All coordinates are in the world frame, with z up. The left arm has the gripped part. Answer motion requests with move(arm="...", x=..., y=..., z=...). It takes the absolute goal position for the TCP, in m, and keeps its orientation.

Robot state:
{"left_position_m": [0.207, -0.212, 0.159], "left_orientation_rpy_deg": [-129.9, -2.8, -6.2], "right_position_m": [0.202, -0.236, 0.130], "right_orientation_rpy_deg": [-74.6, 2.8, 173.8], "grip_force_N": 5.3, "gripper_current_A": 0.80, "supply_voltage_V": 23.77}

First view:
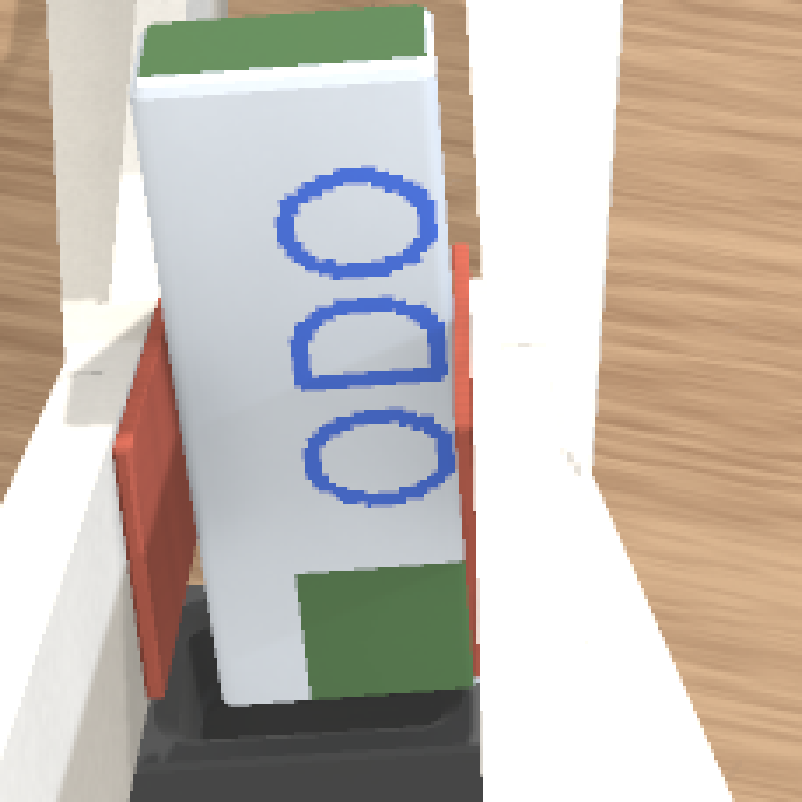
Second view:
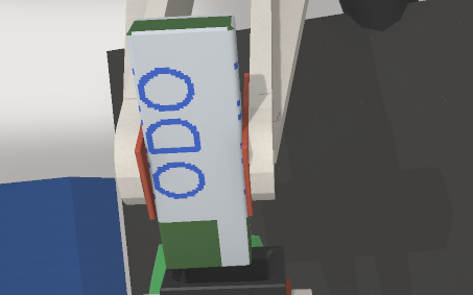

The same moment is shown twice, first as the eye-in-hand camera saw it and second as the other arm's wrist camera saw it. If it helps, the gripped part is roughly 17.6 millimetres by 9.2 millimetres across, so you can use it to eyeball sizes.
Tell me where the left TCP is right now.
[0.207, -0.212, 0.159]
